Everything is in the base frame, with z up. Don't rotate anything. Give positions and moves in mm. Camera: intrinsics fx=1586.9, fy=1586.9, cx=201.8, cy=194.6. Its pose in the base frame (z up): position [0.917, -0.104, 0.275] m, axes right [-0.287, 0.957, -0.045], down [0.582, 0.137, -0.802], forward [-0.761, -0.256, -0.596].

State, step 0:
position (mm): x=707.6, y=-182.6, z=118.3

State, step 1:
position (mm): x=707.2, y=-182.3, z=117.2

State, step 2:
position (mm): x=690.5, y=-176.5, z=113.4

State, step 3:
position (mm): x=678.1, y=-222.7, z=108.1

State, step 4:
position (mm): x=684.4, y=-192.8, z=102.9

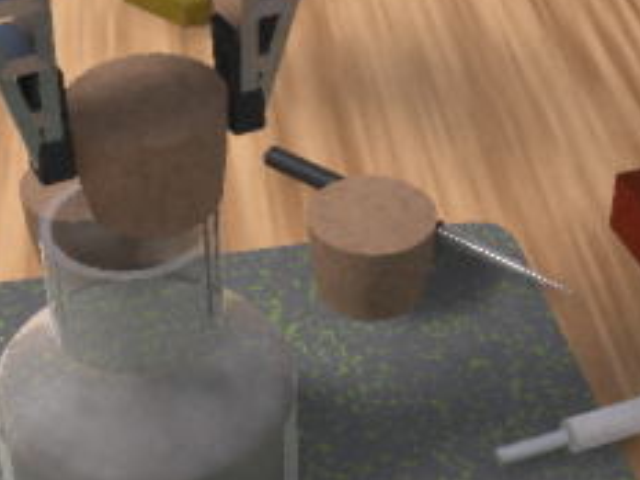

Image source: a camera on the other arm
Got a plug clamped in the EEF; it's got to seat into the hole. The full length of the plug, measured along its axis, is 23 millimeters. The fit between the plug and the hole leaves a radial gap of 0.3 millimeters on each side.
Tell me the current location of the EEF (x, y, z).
x=684.4, y=-192.8, z=102.9

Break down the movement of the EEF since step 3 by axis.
x=6.3, y=29.9, z=-5.2
